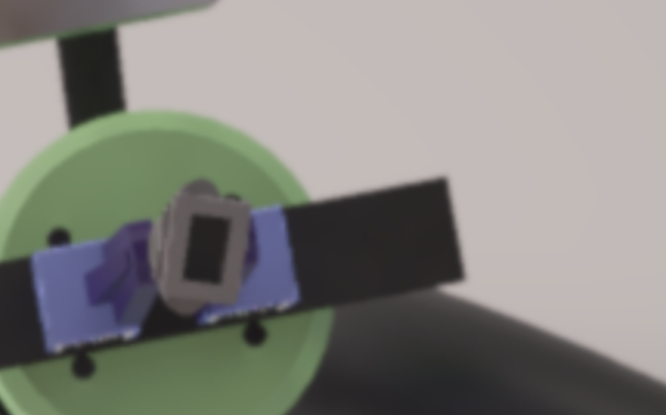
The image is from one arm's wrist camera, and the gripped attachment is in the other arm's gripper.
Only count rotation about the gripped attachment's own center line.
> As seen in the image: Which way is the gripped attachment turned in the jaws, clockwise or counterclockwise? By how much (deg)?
clockwise, 18.5°
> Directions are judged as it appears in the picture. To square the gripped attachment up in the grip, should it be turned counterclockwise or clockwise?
counterclockwise
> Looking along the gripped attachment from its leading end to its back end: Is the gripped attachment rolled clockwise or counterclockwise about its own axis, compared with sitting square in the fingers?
clockwise
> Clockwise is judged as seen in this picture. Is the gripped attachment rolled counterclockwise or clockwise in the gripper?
clockwise
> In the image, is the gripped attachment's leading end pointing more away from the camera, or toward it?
toward
